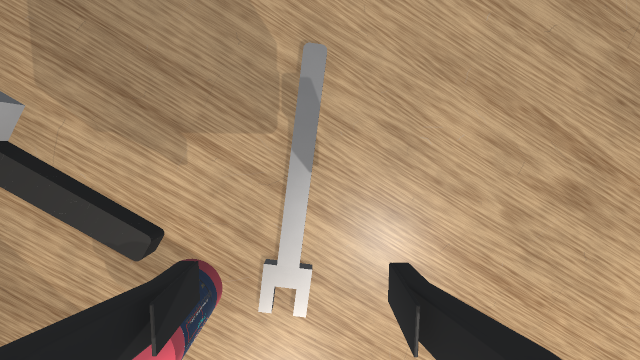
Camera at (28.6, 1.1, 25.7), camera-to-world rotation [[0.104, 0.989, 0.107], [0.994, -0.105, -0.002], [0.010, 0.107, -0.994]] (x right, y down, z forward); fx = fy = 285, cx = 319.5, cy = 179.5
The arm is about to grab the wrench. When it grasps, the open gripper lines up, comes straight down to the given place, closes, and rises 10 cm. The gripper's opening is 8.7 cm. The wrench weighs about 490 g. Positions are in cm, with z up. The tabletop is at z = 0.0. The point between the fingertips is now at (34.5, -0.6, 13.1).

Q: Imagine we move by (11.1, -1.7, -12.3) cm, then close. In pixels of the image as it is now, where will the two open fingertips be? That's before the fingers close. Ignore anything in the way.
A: (253, 335) and (346, 336)

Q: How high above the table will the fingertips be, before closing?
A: 0.8 cm

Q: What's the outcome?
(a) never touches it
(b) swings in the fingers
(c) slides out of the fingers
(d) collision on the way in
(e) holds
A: a
